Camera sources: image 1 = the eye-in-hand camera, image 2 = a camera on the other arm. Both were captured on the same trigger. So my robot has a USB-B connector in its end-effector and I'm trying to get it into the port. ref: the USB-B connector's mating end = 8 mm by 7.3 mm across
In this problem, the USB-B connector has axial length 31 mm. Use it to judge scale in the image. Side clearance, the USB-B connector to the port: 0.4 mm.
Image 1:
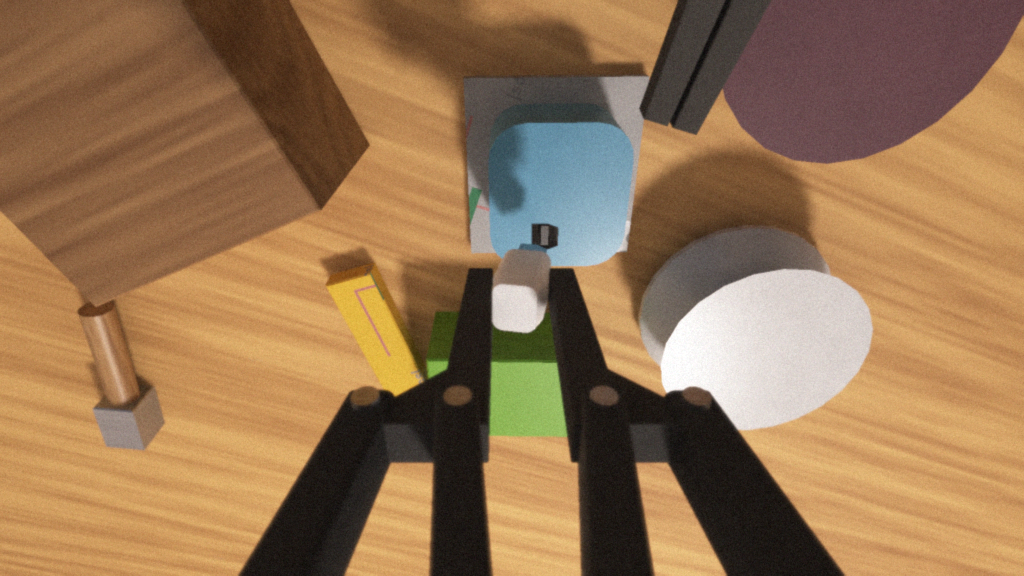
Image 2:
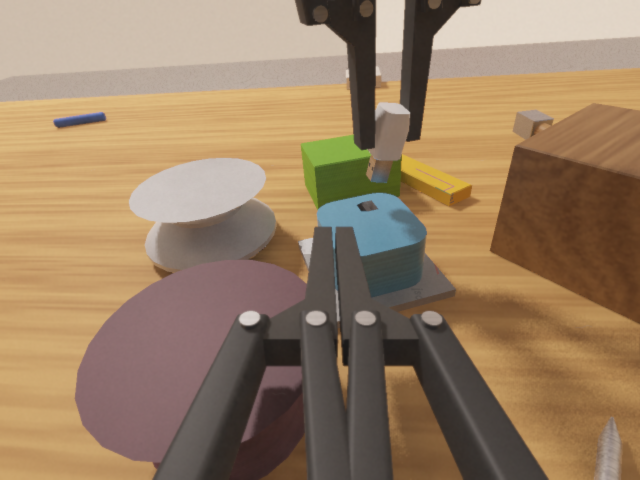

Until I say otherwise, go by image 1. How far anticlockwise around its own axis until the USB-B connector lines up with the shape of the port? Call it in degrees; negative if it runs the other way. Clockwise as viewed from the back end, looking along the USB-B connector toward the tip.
1
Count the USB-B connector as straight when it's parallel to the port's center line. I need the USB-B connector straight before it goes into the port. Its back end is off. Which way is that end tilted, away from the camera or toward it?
Toward the camera.
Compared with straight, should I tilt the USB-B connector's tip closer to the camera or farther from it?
Closer to the camera.
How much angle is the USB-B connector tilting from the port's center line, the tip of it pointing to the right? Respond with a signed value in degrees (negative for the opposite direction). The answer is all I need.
10
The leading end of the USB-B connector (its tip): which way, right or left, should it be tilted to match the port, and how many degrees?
Left, 10°
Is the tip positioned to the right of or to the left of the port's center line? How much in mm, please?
4.0 mm left
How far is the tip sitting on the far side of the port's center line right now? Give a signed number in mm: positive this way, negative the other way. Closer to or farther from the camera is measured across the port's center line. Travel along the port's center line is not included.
-1.0
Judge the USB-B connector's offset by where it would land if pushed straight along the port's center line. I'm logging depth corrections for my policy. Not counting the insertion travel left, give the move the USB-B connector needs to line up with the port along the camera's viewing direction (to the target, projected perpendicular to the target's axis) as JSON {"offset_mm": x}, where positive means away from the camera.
{"offset_mm": 1.0}
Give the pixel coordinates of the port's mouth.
[544, 236]
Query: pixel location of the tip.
[533, 257]
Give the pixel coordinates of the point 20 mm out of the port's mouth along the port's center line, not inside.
[550, 269]
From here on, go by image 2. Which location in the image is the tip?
[375, 178]
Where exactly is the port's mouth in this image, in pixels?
[366, 206]
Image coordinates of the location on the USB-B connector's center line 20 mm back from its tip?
[387, 135]
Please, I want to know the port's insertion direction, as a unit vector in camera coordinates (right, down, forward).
[0.08, 0.81, 0.59]
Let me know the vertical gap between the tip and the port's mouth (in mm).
13.7
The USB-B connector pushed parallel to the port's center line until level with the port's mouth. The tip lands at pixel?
[375, 204]
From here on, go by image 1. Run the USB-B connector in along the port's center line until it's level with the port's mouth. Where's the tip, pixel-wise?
[531, 235]
